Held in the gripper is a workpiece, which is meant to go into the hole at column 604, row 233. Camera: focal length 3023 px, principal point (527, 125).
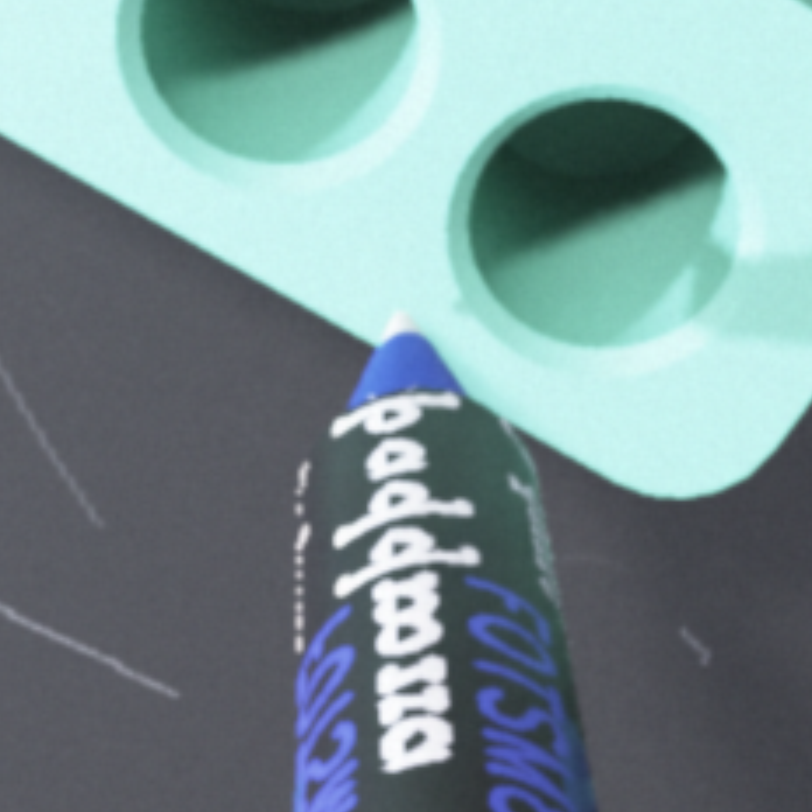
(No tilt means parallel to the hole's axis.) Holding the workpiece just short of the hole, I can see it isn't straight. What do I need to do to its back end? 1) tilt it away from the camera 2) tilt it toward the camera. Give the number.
1

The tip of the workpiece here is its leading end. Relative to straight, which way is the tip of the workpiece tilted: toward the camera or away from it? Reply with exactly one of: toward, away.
away

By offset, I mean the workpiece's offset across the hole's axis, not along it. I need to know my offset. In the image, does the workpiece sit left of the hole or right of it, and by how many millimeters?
Left of it, 15.0 mm

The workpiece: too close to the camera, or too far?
Too far

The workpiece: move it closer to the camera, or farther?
Closer

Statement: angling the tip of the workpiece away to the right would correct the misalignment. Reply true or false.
true

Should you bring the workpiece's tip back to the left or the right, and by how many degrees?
The right, 3.9°

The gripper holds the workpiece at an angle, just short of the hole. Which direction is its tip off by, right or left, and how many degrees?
Left, 3.9 degrees
